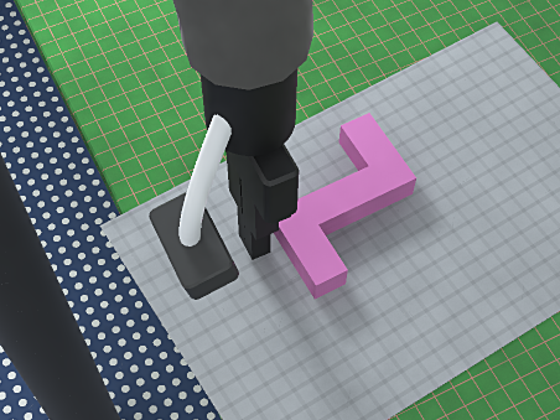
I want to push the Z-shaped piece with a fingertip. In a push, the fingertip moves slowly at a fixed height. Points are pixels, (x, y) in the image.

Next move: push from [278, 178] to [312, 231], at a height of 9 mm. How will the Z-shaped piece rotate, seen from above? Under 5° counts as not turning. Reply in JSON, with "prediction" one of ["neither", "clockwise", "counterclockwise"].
{"prediction": "counterclockwise"}
